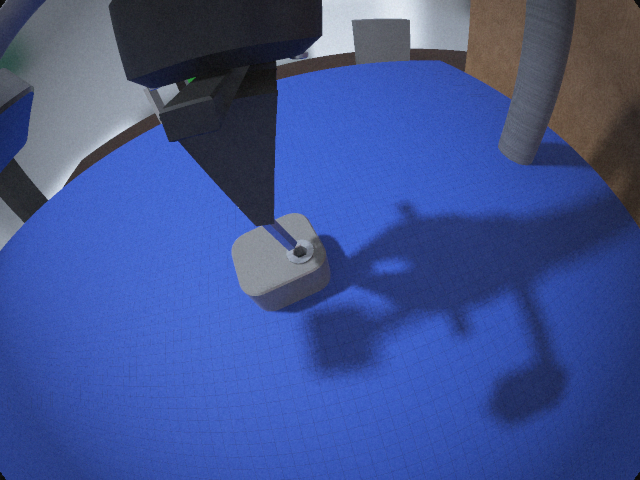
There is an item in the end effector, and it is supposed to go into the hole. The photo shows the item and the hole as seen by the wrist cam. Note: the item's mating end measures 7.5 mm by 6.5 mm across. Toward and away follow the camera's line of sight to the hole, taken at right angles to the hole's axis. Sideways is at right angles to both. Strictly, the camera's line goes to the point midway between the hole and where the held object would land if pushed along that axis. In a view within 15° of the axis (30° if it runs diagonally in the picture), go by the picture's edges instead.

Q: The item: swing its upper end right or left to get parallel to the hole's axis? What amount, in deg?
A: right, 18°
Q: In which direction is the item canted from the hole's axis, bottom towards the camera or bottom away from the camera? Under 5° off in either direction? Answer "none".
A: towards
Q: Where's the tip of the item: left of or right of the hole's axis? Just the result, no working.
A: left
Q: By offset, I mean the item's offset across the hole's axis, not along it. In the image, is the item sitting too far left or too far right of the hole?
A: Left
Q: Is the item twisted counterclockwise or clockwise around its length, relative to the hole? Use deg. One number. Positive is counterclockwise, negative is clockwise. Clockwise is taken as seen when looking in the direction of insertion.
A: -15
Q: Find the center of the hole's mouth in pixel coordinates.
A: (299, 251)
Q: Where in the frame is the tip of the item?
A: (292, 245)
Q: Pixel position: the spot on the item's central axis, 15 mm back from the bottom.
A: (275, 229)
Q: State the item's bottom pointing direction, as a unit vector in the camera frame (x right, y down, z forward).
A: [0.49, 0.56, 0.67]
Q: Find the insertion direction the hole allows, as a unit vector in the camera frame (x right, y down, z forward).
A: [0.14, 0.57, 0.81]
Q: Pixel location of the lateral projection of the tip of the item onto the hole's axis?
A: (296, 243)
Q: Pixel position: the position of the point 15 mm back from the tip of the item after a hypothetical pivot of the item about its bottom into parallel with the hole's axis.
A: (285, 228)
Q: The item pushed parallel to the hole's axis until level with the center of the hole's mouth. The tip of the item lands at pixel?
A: (295, 253)
